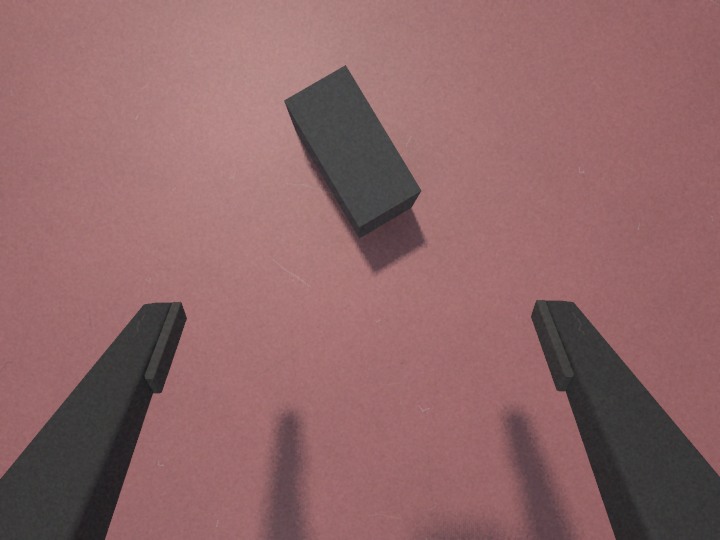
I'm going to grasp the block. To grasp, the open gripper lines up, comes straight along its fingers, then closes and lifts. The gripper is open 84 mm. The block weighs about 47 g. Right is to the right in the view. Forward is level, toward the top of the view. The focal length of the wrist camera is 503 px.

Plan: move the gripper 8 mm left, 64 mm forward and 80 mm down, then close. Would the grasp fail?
No.

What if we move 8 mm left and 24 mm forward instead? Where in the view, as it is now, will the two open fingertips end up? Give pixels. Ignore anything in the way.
(152, 211) and (496, 210)

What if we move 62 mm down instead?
(243, 305) and (474, 304)

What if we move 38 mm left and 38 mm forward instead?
(32, 152) and (374, 151)

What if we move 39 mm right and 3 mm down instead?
(348, 308) and (687, 307)
